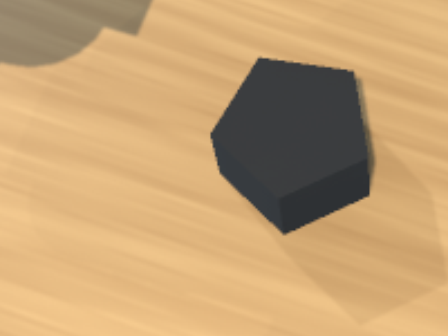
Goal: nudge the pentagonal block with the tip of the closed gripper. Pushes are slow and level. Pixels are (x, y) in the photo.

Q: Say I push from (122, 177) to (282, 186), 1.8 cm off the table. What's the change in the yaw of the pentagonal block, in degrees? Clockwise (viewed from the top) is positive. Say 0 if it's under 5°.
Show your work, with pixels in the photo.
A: In the photo, it goes mostly right.
The center of mass is at (296, 143). Projected to the push's height, it's at (295, 130).
The push's line passes below the center of mass.
Pushing right, below the center of mass, turns it counterclockwise.
Answer: -28
